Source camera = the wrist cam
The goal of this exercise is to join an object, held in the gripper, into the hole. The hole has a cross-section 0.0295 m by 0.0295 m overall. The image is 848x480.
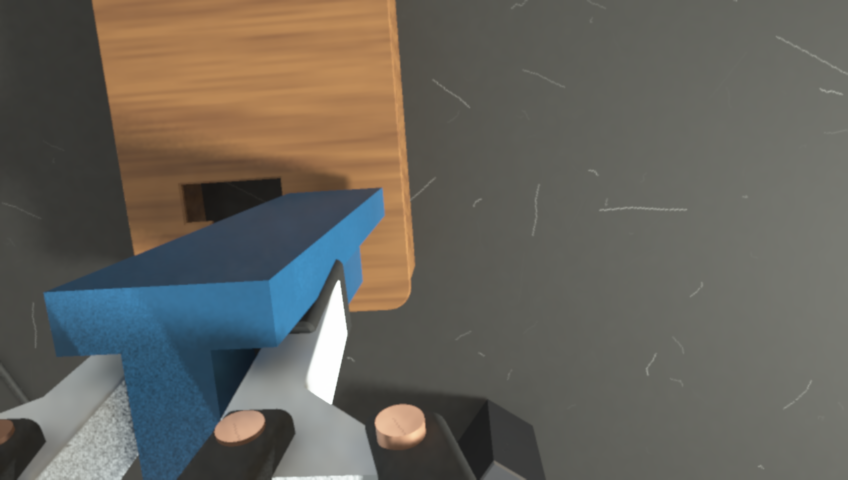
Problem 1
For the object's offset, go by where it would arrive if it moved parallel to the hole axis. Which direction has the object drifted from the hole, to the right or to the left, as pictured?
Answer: It has drifted to the right.
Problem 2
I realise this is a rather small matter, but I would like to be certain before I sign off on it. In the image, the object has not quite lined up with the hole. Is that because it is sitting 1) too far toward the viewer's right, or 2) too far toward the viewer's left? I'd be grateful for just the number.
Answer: 1
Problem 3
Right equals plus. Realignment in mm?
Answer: -31.9 mm
